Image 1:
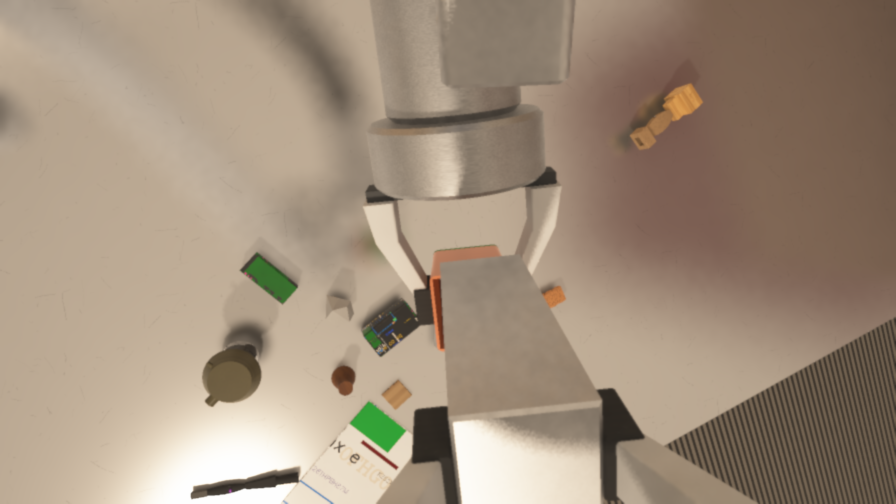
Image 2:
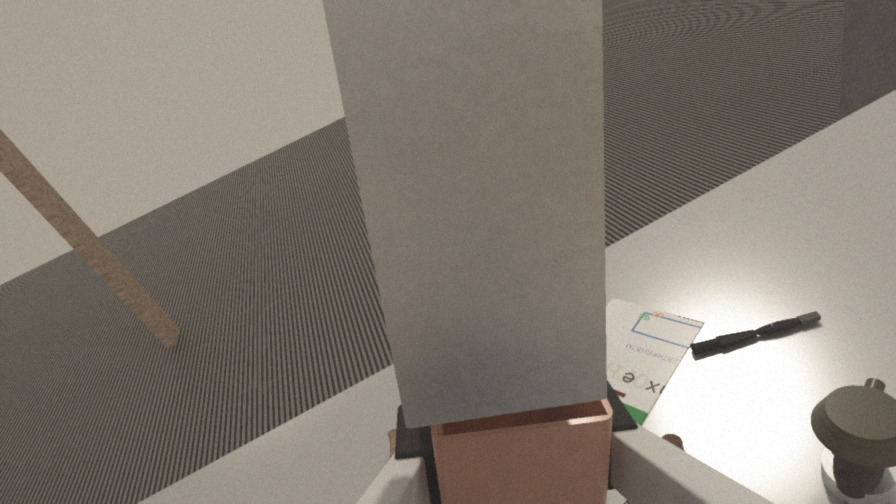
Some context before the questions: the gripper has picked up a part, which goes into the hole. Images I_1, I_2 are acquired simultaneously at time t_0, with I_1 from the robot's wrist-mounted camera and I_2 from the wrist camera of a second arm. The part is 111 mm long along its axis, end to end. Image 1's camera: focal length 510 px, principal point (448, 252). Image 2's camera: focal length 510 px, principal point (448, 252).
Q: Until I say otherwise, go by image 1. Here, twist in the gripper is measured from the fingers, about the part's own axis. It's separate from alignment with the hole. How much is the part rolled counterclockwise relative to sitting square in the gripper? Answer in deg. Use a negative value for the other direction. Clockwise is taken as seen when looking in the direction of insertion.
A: 0.0
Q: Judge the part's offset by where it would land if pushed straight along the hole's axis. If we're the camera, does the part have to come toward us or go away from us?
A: away from us
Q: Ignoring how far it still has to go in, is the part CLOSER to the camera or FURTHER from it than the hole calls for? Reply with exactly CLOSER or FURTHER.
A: CLOSER
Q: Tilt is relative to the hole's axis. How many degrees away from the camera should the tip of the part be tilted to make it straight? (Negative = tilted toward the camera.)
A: 5.2°
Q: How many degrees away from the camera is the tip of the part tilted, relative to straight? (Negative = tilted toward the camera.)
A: -5.2°
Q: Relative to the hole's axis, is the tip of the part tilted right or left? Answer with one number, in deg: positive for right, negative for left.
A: -1.0
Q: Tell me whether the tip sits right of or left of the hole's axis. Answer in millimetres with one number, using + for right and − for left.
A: 5.5
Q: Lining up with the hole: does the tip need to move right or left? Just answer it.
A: Left
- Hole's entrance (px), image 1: (473, 311)
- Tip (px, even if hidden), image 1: (482, 294)
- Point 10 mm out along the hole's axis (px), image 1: (474, 318)
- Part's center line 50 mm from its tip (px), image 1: (496, 348)
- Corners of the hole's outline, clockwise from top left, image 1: (432, 279), (507, 271), (512, 342), (440, 349)
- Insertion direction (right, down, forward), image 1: [0.00, -0.21, 0.98]
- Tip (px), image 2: (492, 360)
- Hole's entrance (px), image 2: (507, 369)
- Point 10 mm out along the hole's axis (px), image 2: (505, 334)
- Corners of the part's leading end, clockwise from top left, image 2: (412, 331), (551, 311), (599, 400), (412, 427)
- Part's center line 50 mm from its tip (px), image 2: (464, 103)
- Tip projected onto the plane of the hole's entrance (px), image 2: (495, 407)
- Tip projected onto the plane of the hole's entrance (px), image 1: (480, 286)
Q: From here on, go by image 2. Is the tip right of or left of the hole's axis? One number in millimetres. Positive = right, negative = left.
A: -3.2
